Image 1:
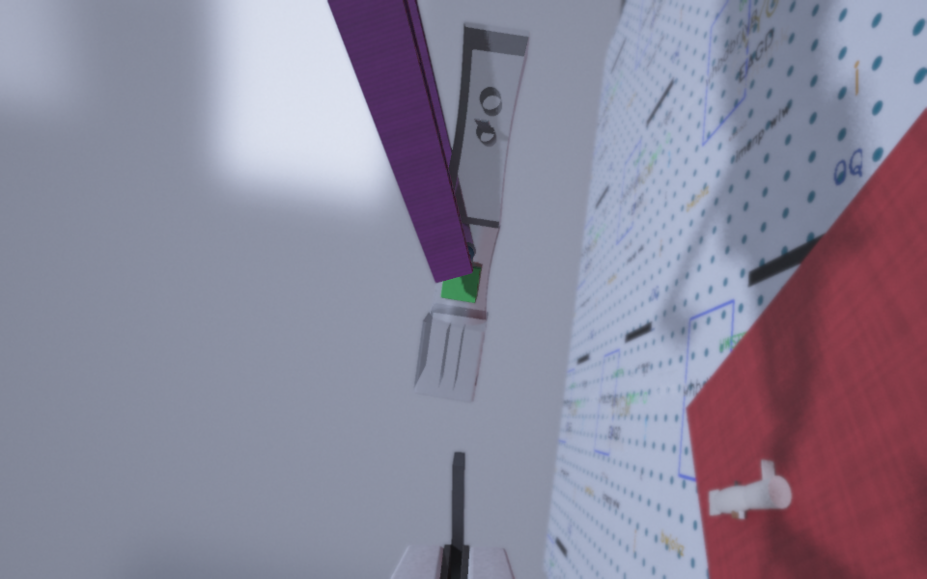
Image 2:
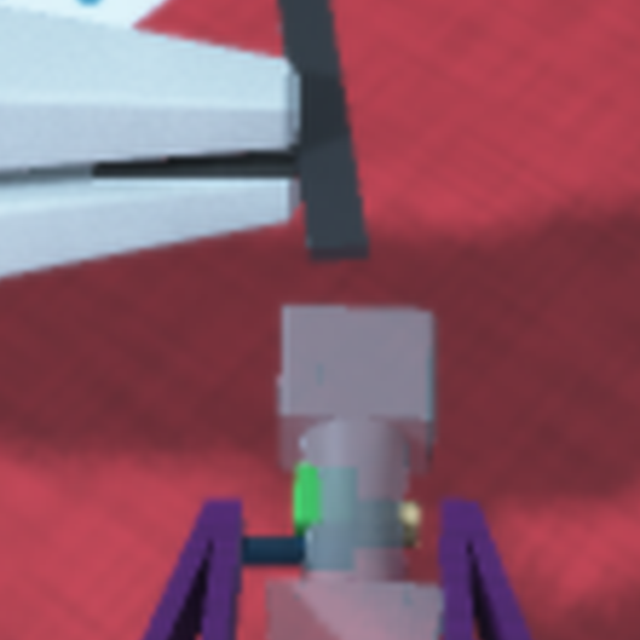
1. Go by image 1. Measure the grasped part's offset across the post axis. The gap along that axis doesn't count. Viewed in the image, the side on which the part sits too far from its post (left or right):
Left

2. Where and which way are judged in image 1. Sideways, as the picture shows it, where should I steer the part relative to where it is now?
Further right

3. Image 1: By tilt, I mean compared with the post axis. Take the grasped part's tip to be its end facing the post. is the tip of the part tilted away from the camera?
yes

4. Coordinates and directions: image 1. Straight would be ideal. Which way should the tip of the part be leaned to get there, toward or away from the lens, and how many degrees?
Toward the lens, 7°

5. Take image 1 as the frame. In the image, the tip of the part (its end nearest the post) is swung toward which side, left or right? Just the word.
left

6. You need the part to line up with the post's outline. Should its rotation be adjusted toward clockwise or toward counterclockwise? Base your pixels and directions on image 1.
It should be adjusted toward counterclockwise.

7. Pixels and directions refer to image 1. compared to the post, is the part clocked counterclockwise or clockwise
clockwise

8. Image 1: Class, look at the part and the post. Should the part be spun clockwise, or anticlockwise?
anticlockwise

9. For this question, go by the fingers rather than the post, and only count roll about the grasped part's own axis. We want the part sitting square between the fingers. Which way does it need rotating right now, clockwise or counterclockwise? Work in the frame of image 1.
It needs rotating counterclockwise, by 3°.

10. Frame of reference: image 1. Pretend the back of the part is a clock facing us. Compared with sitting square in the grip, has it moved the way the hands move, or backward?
It has moved the way the hands move, 3°.

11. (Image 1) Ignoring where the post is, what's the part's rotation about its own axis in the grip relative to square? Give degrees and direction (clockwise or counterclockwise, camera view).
3° clockwise
